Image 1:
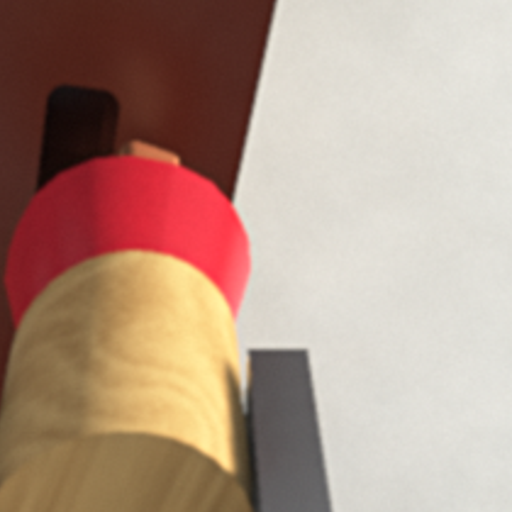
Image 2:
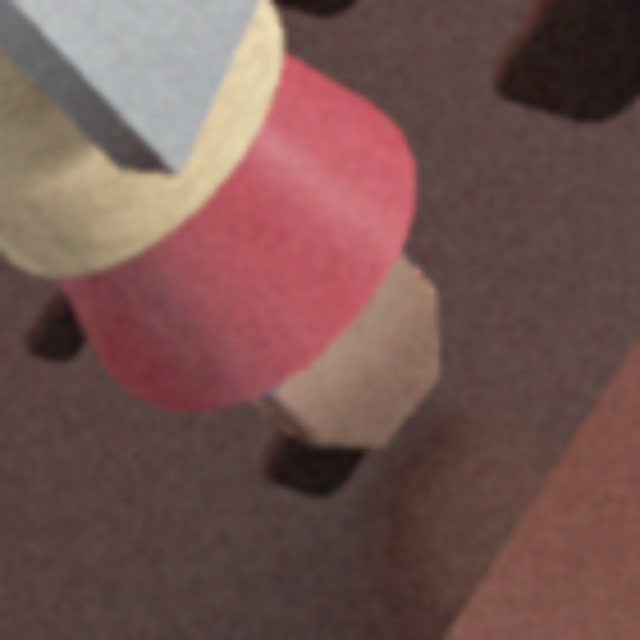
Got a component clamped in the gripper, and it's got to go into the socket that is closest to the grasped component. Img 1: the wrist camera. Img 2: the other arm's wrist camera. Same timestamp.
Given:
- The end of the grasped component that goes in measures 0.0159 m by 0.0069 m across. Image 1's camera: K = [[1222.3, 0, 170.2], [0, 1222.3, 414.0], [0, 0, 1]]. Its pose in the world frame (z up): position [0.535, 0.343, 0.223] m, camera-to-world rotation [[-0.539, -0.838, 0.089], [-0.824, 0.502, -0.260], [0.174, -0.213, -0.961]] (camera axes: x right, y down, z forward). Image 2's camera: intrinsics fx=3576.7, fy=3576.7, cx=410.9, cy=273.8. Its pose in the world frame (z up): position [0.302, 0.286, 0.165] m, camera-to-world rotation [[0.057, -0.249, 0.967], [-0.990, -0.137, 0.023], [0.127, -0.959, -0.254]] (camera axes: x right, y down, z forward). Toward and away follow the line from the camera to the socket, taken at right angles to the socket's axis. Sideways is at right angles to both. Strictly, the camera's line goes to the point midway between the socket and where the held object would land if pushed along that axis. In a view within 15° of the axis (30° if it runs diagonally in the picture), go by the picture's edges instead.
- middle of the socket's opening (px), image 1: [76, 155]
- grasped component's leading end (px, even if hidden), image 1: [132, 174]
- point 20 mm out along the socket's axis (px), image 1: [77, 225]
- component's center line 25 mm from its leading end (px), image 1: [127, 281]
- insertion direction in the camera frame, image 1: [-0.07, -0.57, 0.82]
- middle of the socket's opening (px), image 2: [348, 401]
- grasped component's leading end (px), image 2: [397, 403]
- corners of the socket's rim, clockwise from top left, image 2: [365, 299], [449, 329], [331, 506], [247, 473]
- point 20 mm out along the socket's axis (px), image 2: [247, 262]
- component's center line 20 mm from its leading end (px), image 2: [274, 272]
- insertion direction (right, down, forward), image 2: [0.38, 0.57, 0.73]
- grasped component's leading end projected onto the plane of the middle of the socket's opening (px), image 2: [414, 426]
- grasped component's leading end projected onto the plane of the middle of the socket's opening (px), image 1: [131, 163]
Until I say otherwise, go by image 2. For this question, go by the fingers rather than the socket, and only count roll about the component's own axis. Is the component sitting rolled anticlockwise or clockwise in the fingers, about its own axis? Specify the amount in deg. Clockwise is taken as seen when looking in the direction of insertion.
21 degrees clockwise
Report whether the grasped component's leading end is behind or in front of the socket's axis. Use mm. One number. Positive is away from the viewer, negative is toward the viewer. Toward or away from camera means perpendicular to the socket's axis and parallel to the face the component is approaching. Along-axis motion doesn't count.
-6.3
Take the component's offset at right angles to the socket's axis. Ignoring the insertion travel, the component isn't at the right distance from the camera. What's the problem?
It's too close to the camera.
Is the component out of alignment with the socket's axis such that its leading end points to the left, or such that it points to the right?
right
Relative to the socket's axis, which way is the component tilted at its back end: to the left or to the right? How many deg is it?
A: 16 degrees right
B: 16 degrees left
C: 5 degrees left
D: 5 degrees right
C
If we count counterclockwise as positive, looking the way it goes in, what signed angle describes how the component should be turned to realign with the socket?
11°
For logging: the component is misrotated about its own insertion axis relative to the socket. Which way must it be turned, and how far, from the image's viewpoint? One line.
counterclockwise 11 degrees
